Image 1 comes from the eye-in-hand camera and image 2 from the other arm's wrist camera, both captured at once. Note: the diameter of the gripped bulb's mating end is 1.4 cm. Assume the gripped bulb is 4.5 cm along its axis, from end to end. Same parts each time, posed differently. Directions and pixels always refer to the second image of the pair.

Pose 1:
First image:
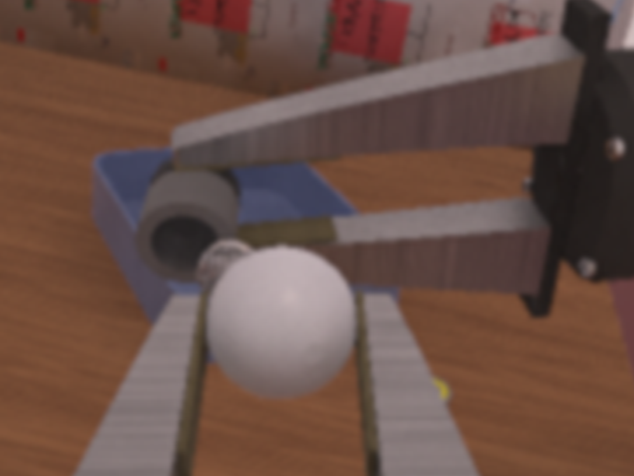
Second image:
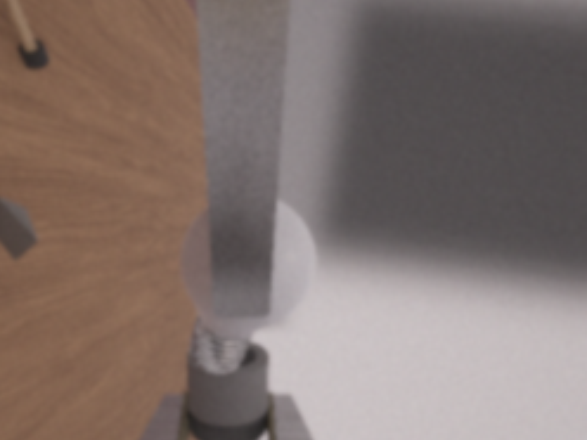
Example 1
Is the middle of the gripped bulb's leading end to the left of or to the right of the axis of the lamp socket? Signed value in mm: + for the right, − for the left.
-3.2
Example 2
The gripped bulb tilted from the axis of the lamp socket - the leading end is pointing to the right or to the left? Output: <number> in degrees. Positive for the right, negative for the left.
-13
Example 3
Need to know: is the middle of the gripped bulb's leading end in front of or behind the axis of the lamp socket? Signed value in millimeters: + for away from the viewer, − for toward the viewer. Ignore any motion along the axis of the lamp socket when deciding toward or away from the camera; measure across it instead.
-9.3
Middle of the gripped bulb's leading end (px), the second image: [215, 352]
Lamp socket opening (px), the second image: [228, 355]
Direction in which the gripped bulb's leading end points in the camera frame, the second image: [-0.27, 0.65, 0.71]

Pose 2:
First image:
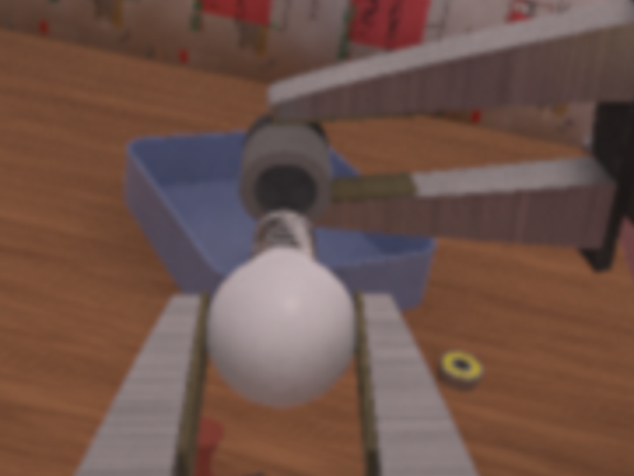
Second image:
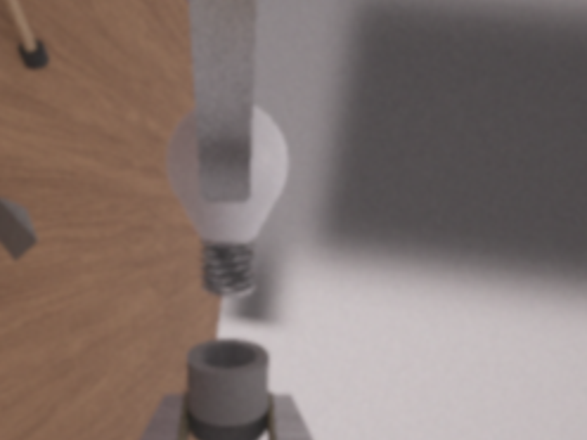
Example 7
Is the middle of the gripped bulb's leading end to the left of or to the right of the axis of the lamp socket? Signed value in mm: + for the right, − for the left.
0.0
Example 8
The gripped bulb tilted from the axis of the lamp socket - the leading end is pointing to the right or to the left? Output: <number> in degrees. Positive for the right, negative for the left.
0
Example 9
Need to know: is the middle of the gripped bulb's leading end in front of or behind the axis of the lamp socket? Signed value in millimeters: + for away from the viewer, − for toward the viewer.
0.0
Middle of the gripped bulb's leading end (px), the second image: [227, 288]
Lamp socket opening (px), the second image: [228, 355]
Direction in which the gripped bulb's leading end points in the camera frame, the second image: [-0.01, 0.92, 0.38]

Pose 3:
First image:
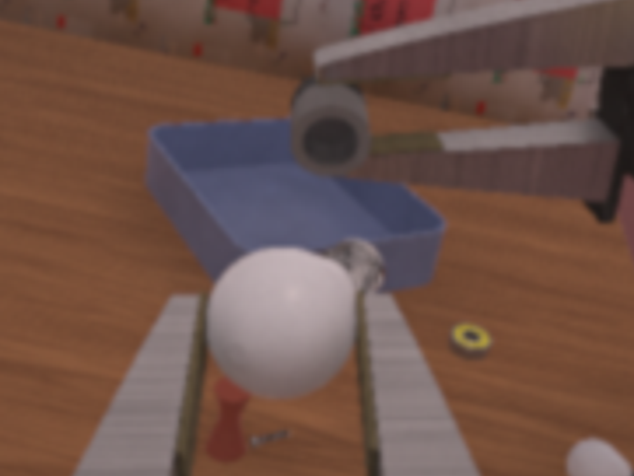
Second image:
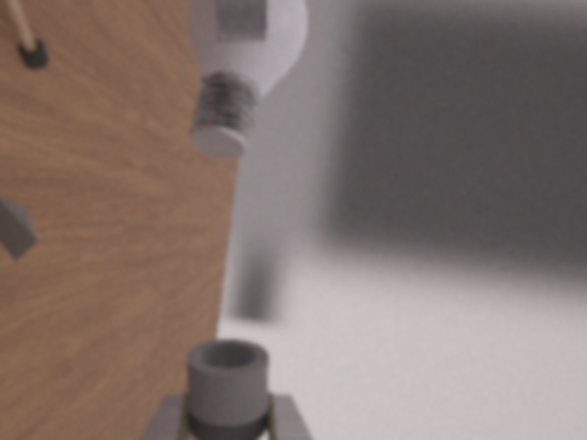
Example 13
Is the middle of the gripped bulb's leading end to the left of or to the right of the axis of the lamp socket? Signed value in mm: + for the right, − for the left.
-2.1
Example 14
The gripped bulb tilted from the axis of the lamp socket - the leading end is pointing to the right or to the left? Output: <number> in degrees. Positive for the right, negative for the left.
-13
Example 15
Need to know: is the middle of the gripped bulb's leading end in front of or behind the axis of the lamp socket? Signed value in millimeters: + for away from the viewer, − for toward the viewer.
-4.2
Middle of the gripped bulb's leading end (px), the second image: [217, 144]
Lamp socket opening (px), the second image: [228, 355]
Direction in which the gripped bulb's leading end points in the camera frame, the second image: [-0.20, 0.96, -0.18]

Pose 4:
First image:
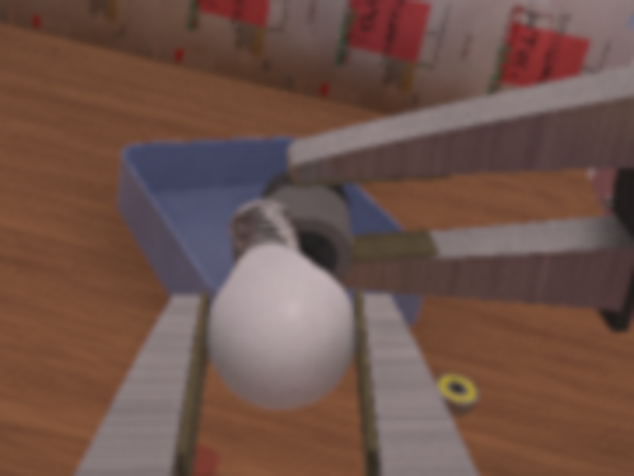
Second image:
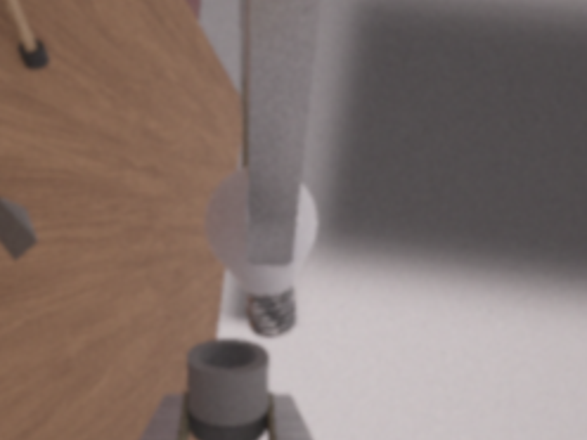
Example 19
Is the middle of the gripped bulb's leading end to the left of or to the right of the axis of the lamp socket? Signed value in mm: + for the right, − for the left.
12.4
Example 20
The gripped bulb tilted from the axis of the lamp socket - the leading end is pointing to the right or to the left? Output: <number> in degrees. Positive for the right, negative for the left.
8
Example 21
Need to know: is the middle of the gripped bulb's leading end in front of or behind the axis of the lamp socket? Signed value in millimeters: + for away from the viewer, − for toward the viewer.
10.2
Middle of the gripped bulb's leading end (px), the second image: [273, 325]
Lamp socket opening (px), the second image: [228, 355]
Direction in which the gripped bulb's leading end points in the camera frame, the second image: [0.13, 0.84, 0.53]

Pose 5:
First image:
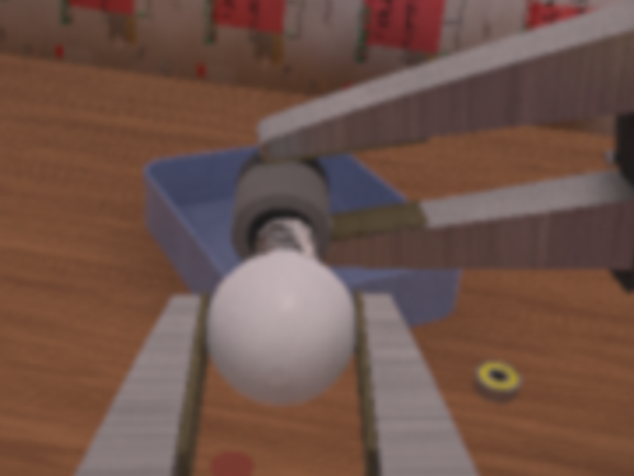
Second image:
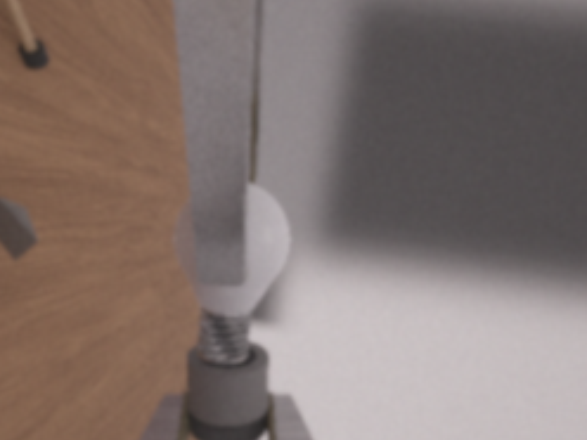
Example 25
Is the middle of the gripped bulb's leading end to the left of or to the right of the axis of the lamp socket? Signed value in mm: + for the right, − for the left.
-1.5
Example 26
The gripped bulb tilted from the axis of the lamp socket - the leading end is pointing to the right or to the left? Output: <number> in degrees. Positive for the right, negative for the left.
-5
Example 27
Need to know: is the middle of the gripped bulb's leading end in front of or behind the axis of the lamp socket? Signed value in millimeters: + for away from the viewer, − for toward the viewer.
-1.2
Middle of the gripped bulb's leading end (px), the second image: [222, 353]
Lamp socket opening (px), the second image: [228, 355]
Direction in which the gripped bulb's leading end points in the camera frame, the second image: [-0.09, 0.93, 0.36]

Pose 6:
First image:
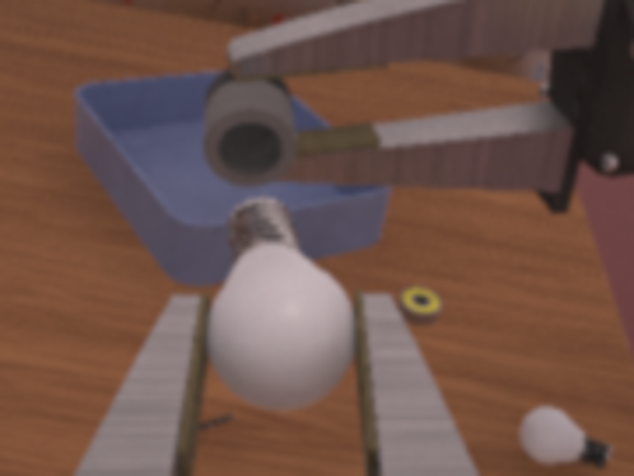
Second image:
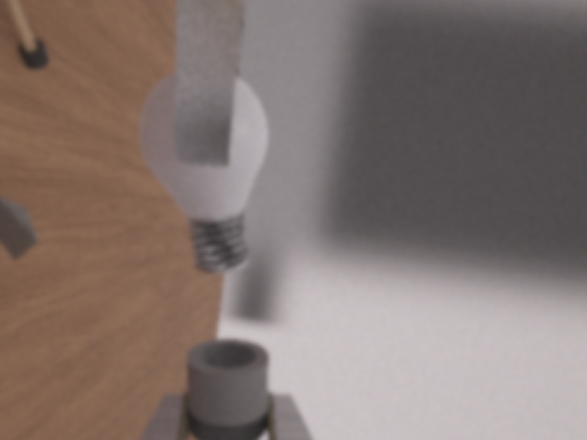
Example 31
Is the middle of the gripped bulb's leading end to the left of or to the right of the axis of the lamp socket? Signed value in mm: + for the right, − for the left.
-1.3
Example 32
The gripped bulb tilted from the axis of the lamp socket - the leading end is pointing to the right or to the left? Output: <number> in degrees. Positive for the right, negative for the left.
7
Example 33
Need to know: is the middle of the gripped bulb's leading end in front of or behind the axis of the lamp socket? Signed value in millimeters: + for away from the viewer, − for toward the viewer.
-1.2
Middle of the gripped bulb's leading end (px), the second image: [222, 263]
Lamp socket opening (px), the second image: [228, 355]
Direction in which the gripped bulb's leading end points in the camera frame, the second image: [0.11, 0.87, 0.48]
